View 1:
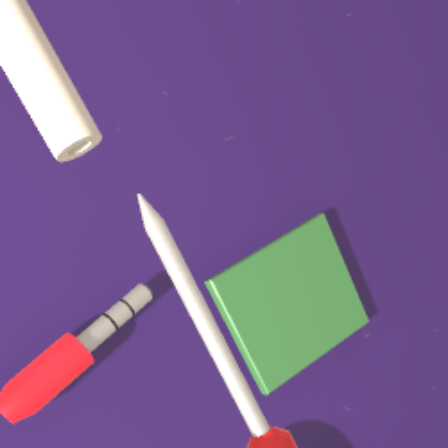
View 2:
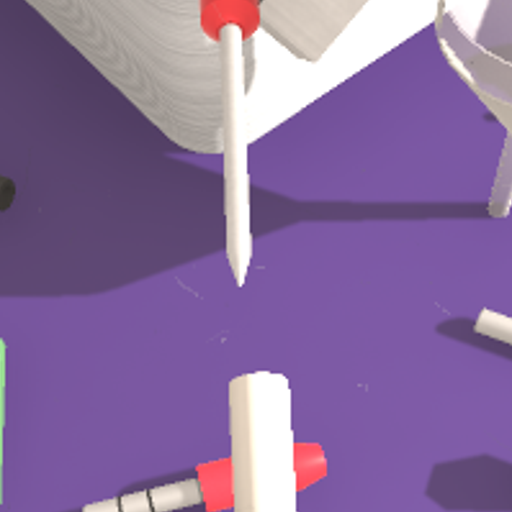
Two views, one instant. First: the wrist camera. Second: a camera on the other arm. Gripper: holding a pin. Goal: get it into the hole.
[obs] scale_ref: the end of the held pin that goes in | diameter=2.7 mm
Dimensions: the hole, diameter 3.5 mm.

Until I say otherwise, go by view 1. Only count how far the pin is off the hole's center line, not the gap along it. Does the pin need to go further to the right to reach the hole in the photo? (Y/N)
N
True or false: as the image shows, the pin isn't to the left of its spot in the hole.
True
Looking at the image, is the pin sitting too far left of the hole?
No
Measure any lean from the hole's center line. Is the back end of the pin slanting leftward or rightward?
It slants leftward.
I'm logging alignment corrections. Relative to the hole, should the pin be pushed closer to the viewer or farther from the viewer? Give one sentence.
It should be pushed farther from the viewer.
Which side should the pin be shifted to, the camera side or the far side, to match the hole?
The far side, 5.3 mm.
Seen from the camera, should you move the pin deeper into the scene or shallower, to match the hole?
Deeper
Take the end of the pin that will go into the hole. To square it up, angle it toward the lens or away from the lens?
Away from the lens
